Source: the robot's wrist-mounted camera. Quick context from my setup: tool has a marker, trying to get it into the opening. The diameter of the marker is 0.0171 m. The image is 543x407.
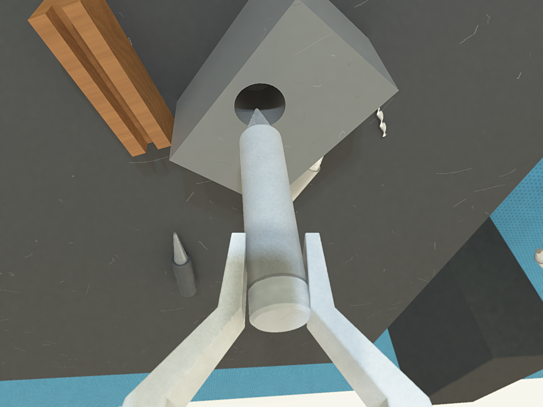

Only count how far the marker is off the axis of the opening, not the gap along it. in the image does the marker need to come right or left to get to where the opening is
right
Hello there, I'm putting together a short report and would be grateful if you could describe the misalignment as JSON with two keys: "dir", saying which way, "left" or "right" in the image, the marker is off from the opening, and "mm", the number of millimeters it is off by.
{"dir": "left", "mm": 2}
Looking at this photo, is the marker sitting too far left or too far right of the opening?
It's sitting too far left.
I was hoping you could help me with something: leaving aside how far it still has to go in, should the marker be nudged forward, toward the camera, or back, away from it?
forward
